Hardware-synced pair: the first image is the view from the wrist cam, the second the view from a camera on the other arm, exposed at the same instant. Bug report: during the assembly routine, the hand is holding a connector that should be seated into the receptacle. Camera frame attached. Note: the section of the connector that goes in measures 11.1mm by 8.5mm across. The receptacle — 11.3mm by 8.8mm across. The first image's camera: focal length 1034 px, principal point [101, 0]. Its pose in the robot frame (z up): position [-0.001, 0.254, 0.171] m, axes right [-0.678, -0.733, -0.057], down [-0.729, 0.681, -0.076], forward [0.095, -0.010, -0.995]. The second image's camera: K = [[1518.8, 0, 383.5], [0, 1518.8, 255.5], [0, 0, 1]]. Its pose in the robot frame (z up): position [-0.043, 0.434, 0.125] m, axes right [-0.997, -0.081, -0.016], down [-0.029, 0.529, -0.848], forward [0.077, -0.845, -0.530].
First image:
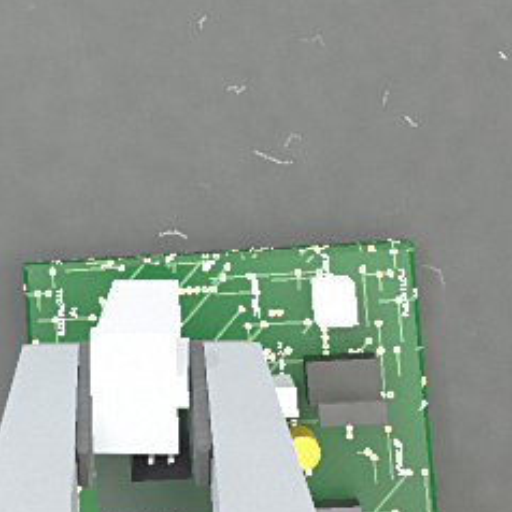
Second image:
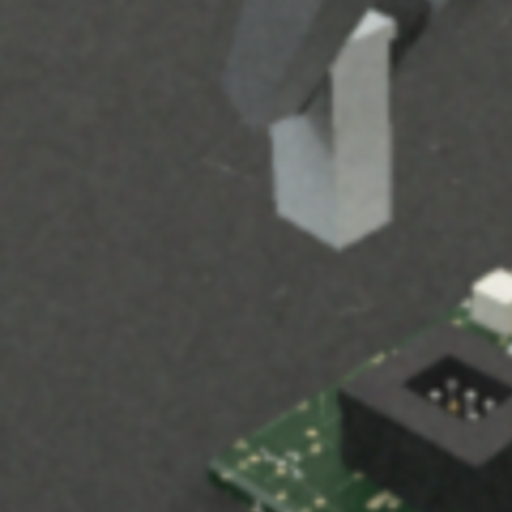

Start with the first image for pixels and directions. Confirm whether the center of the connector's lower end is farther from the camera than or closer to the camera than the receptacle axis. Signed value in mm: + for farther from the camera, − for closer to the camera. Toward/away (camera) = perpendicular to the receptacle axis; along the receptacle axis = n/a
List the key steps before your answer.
The first image: leading end at [147, 322], receptacle at [159, 440]
The second image: leading end at [333, 218], receptacle at [459, 388]
Let g be the gap along the axis, d the offset away from the first image's camera, and s the offset to the right in the first image
s ≈ -2.0 mm
In the first image it looks -14.3 mm out along the axis: 0.32 g + 0.95 d + 0.02 s = -14.3
In the second image it looks 20.2 mm out along the axis: 0.8 g - 0.43 d + 0.42 s = 20.2
Solving: g = 15.4 mm, d = -20.2 mm
Answer: -20.2

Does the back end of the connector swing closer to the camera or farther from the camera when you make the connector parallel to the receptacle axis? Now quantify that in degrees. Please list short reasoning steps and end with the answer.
If it were straight, the connector would be seen about 13° from end-on
It's seen about 16° from end-on
Its back end leans 16 - 13 = 3° farther from the camera, so its leading end points closer to the camera
Answer: 3° closer

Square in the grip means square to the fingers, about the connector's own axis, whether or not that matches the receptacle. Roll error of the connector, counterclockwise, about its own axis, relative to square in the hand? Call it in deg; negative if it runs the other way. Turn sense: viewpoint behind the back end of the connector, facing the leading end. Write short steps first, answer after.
Across its leading end, its midline runs from [115, 322] to [179, 322]
Square in the fingers, that would run from [115, 321] to [179, 322]
So it's rolled about 0°
Answer: 0

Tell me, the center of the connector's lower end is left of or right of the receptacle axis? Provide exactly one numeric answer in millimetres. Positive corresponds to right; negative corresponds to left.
-2.0
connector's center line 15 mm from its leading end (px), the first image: [140, 357]
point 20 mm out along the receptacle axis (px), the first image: [158, 495]
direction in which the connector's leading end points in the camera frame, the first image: [0.10, 0.03, 0.99]
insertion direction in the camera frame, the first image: [0.06, 0.08, 1.00]
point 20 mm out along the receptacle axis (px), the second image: [461, 244]
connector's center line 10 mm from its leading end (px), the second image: [330, 147]
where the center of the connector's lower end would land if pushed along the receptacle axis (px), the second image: [337, 323]
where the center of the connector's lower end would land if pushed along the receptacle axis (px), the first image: [148, 297]

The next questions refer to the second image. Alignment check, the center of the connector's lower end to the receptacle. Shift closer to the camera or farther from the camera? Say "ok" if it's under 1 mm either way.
closer

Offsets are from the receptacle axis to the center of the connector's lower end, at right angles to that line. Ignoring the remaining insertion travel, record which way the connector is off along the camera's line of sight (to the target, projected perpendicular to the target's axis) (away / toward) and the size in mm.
Away, 13.9 mm
